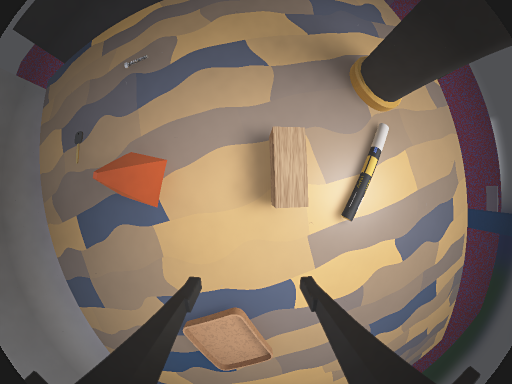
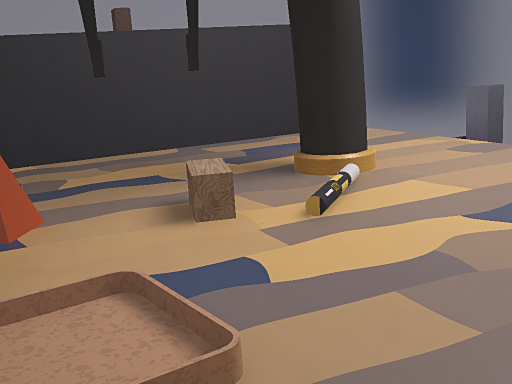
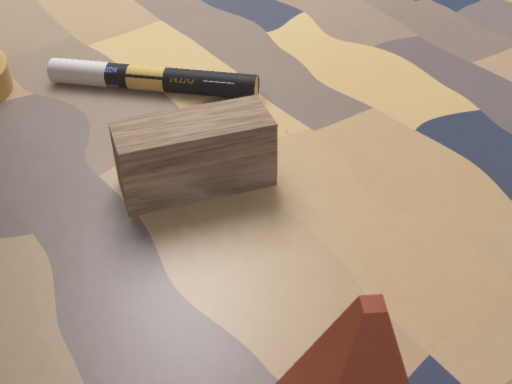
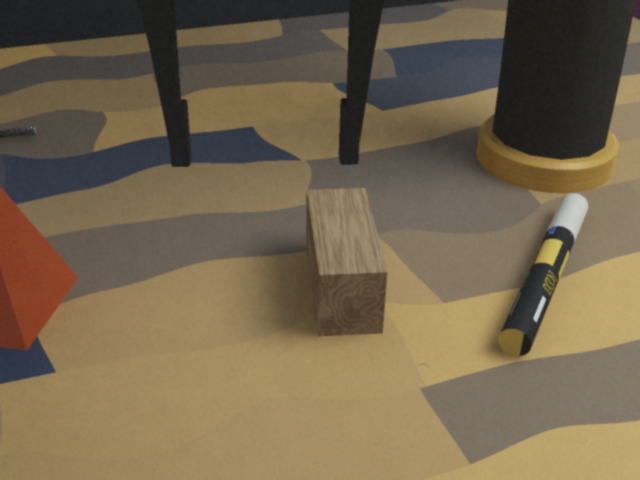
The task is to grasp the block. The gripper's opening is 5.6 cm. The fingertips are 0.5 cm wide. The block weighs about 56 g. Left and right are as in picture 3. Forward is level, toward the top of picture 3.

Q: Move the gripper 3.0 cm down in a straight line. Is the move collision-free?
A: Yes.
